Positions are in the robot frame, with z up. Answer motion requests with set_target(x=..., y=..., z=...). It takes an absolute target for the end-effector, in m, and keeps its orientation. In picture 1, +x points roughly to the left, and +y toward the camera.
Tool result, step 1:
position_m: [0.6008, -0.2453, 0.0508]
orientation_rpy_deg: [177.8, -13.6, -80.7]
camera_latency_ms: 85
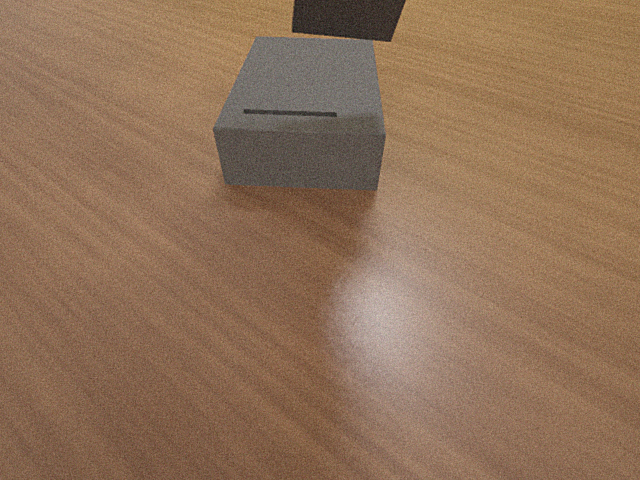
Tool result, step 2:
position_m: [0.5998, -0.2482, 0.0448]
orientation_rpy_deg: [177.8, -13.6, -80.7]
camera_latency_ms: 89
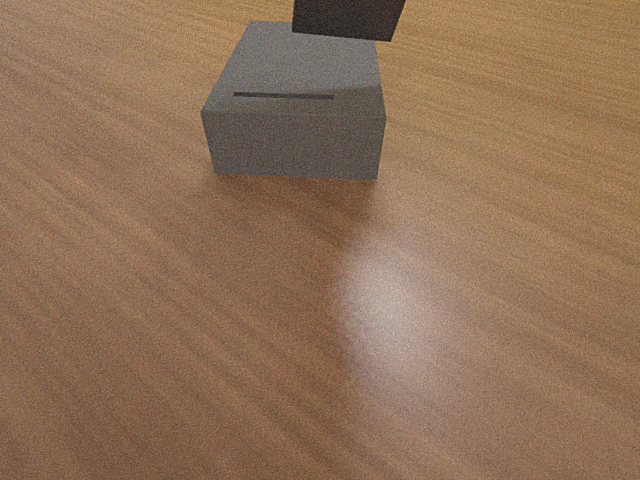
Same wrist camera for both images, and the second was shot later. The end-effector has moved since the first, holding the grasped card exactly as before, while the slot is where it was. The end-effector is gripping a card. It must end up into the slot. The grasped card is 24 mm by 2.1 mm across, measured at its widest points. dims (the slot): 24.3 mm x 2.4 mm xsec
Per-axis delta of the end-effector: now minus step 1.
[-0.0010, -0.0029, -0.0060]
